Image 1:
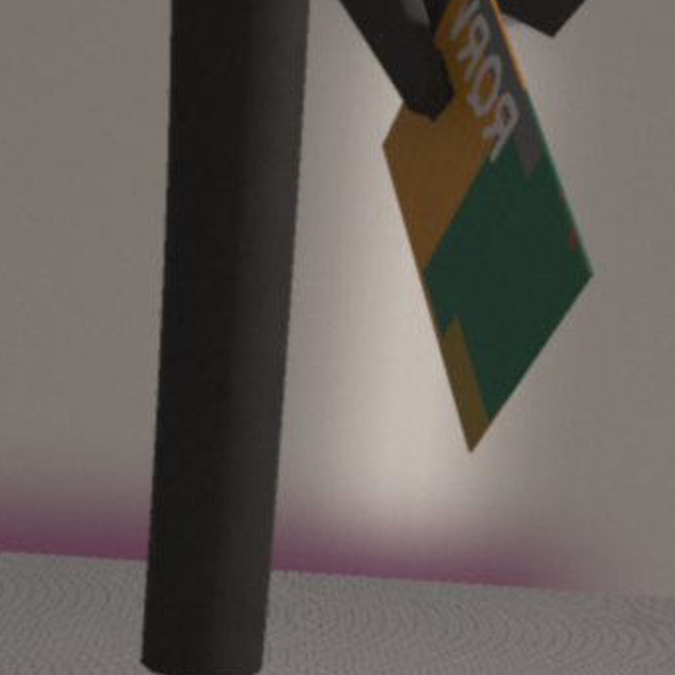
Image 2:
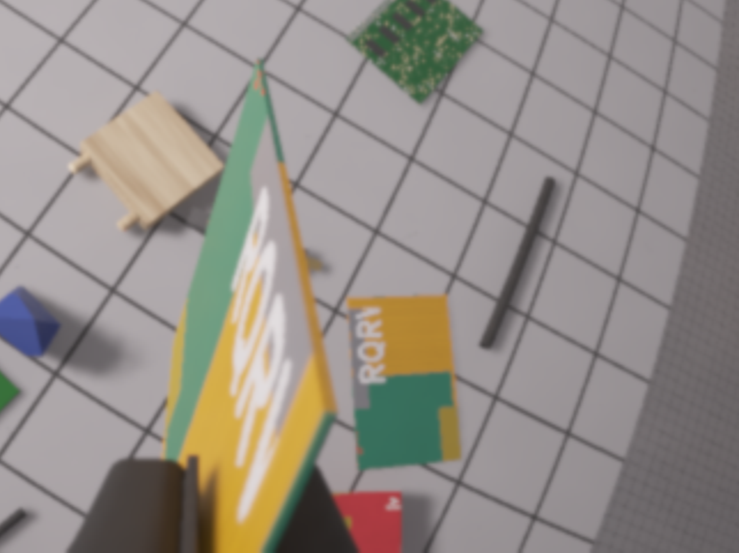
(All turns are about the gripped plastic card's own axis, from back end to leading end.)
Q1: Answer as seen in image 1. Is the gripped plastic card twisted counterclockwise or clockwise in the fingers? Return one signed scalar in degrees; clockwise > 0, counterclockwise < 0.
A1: -14
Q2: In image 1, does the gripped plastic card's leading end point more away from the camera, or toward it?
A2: toward
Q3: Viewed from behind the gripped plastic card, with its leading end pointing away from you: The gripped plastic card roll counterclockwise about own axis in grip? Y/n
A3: no
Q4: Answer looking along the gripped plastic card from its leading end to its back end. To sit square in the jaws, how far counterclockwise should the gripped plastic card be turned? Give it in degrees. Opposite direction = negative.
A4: -14
